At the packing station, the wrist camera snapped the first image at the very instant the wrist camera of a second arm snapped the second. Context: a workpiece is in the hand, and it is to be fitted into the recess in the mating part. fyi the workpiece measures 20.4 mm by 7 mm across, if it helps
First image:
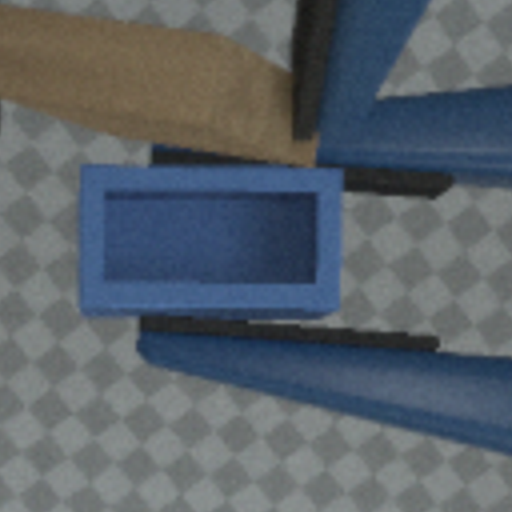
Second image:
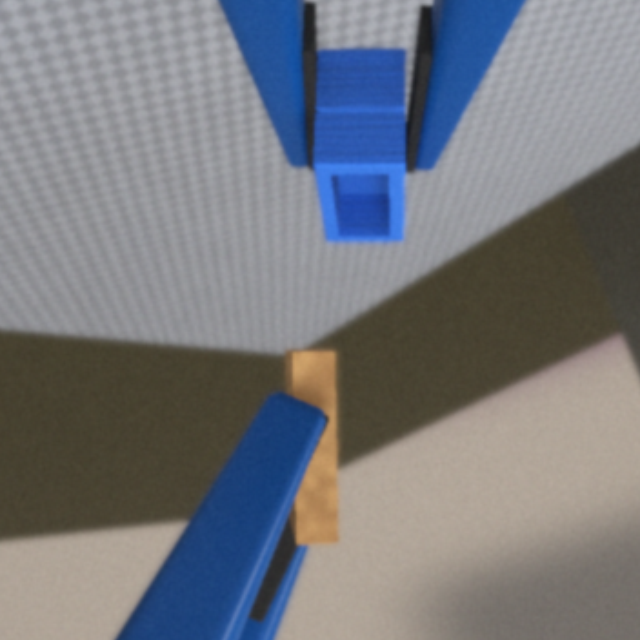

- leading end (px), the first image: [218, 114]
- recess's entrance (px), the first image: [210, 236]
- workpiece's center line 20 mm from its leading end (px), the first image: [146, 84]
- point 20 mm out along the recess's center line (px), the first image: [219, 217]
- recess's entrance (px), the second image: [362, 207]
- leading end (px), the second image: [308, 349]
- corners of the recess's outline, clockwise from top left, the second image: [330, 174], [389, 174], [390, 236], [338, 236]
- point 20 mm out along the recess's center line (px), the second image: [360, 309]
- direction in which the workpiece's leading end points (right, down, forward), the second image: [-0.02, -1.00, -0.08]
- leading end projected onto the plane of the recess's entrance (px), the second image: [313, 209]
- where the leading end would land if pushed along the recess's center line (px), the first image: [205, 154]

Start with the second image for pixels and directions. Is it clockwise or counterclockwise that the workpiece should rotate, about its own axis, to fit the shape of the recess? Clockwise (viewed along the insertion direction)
counterclockwise

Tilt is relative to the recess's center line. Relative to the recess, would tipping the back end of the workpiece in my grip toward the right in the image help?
No

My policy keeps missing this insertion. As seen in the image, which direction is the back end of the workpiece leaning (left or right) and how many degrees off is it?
Right, 2.8 degrees

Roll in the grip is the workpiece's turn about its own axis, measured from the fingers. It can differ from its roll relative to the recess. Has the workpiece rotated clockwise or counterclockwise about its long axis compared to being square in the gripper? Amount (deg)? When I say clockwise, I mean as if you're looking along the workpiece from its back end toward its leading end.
10.0° clockwise

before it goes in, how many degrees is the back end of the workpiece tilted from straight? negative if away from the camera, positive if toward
-20.6°

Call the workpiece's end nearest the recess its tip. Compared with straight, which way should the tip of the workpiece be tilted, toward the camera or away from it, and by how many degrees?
Away from the camera, 20.6°

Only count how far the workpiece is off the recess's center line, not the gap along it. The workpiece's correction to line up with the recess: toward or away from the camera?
Toward

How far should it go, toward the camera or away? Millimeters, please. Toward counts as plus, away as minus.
+1.3 mm

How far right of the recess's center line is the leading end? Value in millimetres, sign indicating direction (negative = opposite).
-8.8

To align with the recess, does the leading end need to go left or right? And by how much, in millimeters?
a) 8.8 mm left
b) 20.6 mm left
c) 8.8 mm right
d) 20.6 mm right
c
